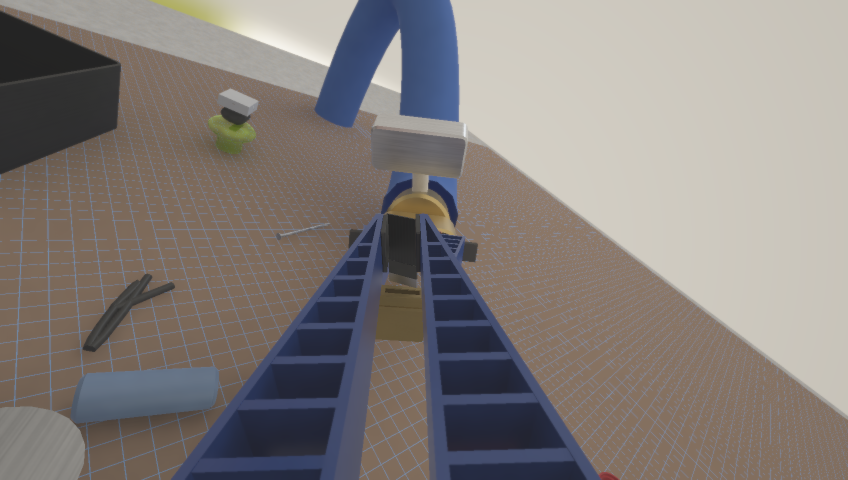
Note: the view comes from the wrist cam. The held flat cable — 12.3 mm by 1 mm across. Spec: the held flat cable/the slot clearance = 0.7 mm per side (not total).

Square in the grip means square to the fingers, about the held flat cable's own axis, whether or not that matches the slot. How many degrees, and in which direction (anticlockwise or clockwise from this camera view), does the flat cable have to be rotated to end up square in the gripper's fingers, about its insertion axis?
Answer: 27°, anticlockwise

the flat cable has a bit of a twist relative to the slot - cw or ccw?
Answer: cw

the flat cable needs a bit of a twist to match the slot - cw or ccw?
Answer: ccw

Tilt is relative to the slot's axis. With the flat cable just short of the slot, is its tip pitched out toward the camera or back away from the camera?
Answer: Out toward the camera

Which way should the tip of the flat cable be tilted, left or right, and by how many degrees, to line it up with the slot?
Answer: Left, 7 degrees

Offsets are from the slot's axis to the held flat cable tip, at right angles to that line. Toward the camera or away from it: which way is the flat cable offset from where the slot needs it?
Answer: Away

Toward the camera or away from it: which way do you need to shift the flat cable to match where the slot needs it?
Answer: Toward
